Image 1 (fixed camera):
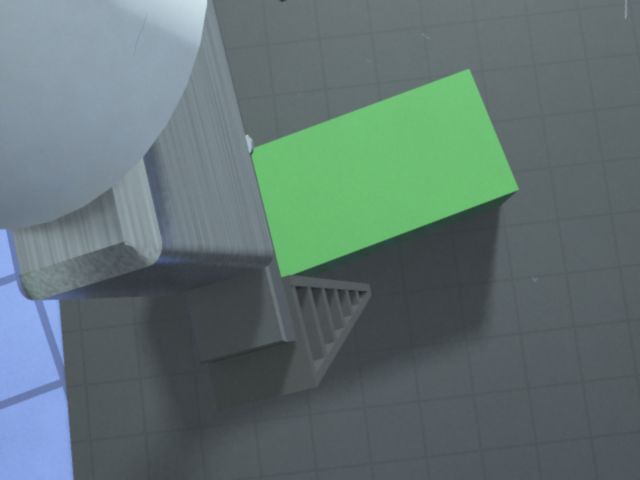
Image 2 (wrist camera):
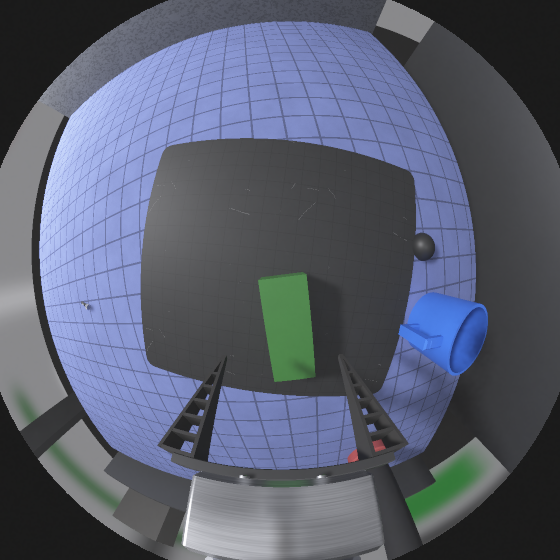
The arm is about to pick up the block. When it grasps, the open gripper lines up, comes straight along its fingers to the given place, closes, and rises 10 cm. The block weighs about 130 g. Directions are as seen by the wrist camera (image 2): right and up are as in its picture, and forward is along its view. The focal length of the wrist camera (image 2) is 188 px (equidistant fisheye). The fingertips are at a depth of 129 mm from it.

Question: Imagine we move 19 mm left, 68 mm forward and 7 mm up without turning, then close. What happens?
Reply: A finger hits the block on the way in.
